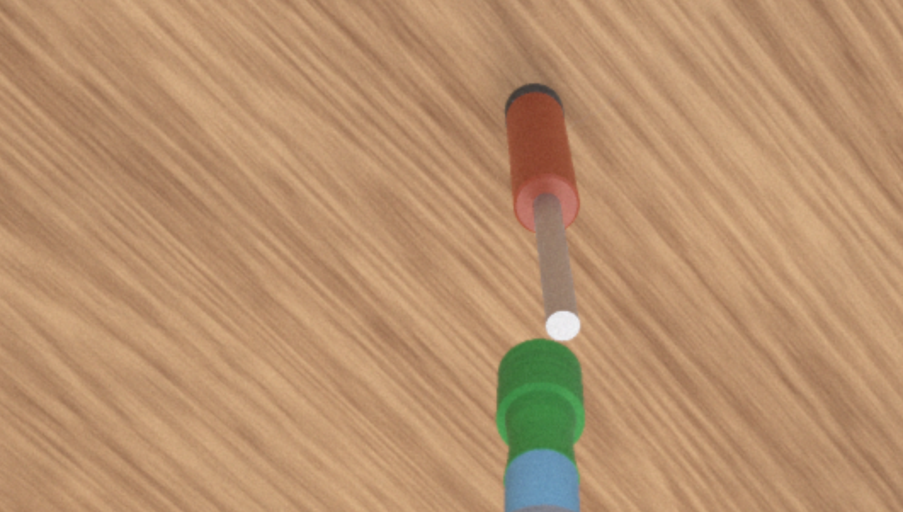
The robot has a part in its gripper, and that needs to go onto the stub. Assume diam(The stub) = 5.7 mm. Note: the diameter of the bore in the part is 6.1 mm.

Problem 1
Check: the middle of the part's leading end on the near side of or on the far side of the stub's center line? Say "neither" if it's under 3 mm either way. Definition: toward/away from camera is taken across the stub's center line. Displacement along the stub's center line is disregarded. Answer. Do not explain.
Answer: Near side
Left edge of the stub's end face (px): [546, 327]
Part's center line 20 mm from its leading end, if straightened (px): [547, 451]
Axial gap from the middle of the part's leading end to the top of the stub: 31.5 mm
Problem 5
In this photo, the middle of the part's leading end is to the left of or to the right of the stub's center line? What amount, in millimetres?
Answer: 4.5 mm left
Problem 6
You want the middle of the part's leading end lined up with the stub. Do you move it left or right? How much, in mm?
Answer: 4.5 mm right
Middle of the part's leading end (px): [539, 374]
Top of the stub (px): [563, 325]
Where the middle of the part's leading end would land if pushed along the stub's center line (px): [530, 277]
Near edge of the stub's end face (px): [561, 311]
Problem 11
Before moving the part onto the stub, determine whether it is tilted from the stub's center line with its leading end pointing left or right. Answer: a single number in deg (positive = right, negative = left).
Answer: +2.3
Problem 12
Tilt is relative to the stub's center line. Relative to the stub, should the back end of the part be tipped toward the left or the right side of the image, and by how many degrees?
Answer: Toward the right side, 2.3 degrees
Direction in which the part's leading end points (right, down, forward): [-0.01, -0.47, 0.88]
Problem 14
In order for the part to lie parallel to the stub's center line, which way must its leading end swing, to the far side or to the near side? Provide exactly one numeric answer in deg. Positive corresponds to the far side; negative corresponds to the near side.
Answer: -0.3
